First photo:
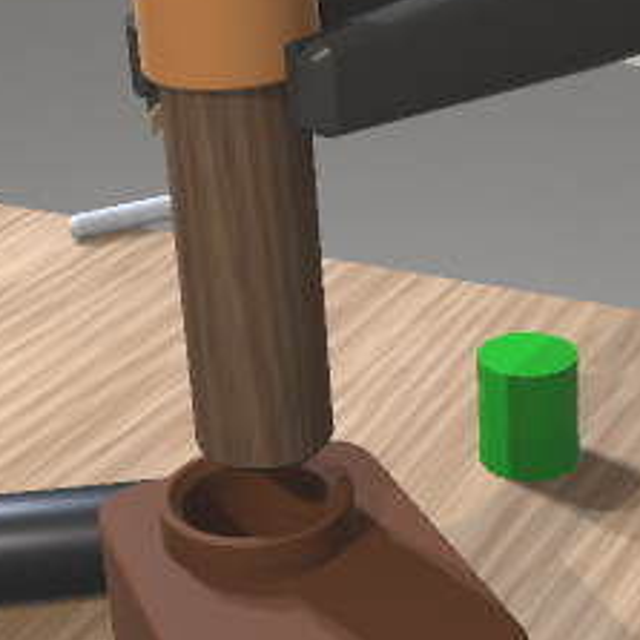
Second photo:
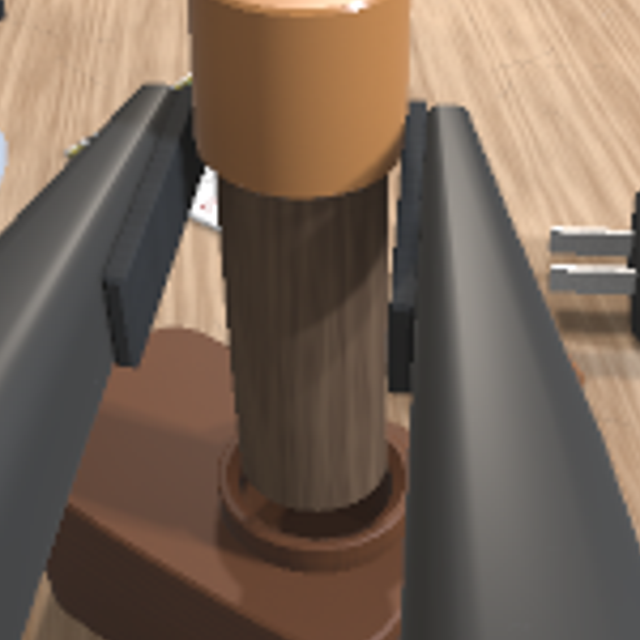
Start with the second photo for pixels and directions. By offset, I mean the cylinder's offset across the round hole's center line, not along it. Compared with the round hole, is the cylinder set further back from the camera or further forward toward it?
Further forward

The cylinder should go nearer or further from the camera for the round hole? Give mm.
Further, 3 mm.

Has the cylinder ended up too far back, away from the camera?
No
